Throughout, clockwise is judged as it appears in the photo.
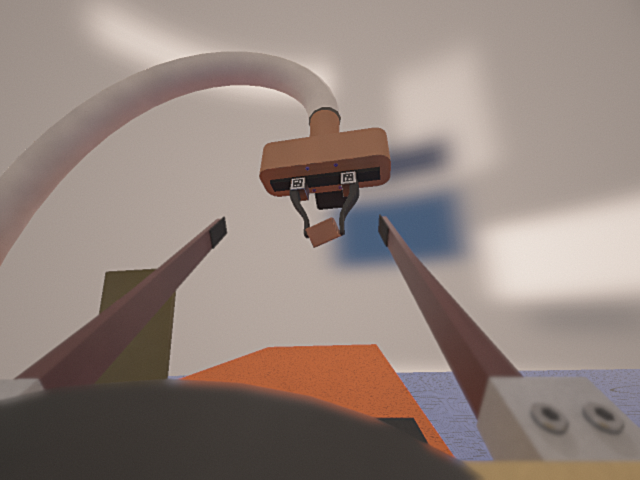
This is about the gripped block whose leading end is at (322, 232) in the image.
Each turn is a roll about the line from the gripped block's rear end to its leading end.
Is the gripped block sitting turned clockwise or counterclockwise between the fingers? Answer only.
Counterclockwise

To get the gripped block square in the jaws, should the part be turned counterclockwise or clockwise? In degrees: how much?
19° clockwise
